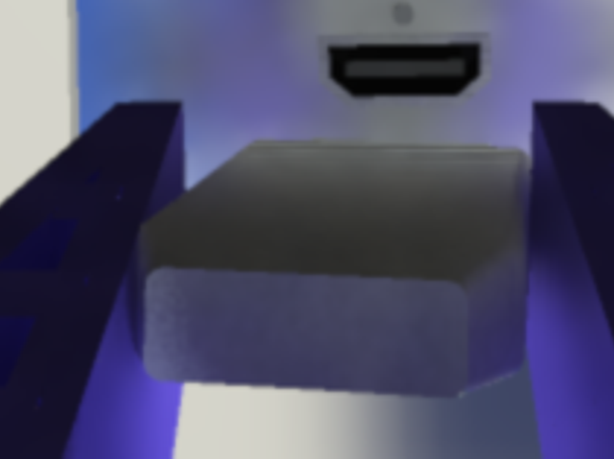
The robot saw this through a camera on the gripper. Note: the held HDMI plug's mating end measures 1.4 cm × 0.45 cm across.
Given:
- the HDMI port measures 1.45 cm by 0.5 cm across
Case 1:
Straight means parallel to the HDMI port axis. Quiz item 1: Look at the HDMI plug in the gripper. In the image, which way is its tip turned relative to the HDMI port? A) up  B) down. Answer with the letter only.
B
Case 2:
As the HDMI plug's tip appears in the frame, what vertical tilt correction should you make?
Tip tilted up
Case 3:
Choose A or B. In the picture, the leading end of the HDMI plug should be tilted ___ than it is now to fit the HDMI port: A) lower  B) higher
B
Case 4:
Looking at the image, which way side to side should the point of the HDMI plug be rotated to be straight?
Left
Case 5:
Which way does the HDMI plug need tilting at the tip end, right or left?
Left
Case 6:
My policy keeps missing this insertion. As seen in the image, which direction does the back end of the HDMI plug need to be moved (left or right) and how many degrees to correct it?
Right, 6 degrees
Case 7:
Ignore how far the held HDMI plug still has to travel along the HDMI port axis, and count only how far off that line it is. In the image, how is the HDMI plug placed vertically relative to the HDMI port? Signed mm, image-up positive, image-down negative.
-3.0 mm
